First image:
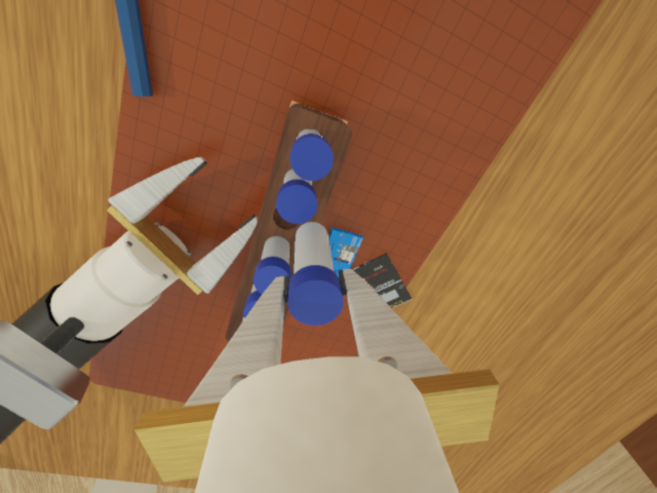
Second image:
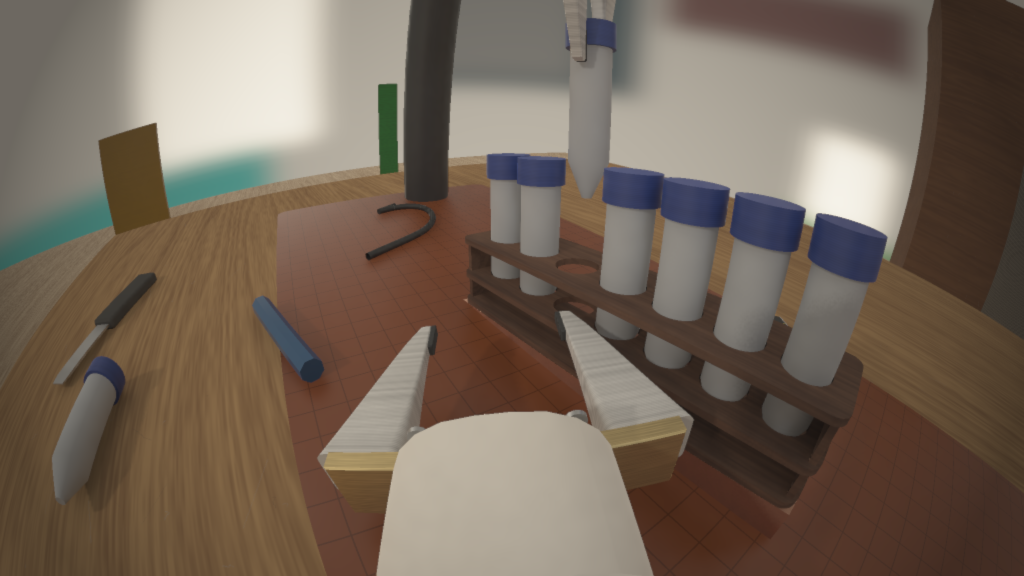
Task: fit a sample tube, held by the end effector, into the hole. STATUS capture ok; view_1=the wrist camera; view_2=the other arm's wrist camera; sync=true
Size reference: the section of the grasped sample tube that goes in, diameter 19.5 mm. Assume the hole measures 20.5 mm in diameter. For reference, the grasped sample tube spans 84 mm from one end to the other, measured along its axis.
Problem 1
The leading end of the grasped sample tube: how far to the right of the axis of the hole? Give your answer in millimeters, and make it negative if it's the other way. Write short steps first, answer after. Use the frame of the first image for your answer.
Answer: Tip at (311, 225), hole at (287, 217)
Gap along the axis ≈ 28.7 mm
Pushed straight in, it lands at (310, 210)
Its miss has a component of 23.0 px to the right
Scale that way ≈ 1.38 px/mm
Offset = 23.0 / 1.38 = 16.7 mm
=> 16.7
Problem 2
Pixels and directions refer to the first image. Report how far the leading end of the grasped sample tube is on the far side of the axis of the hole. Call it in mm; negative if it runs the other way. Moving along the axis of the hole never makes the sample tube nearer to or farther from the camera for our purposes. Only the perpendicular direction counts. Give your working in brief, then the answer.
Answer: The first image: tip at (311, 225), hole at (287, 217)
The second image: tip at (586, 197), hole at (577, 265)
Let g be the gap along the axis, d the offset away from the first image's camera, and s the offset to the right in the first image
s ≈ 16.7 mm
In the first image it looks 3.7 mm out along the axis: 0.37 g + 0.93 d - 0.09 s = 3.7
In the second image it looks 33.0 mm out along the axis: 0.94 g - 0.16 d + 0.31 s = 33.0
Solving: g = 28.6 mm, d = -5.8 mm
=> -5.8
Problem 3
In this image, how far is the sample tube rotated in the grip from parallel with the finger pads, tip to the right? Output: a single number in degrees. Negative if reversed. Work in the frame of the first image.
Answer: 0
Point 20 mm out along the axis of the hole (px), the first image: (285, 227)
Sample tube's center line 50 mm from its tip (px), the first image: (313, 263)
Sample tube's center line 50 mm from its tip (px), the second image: (590, 93)
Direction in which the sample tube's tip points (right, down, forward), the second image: [0.00, 0.91, 0.41]
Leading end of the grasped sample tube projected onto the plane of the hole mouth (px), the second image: (583, 253)
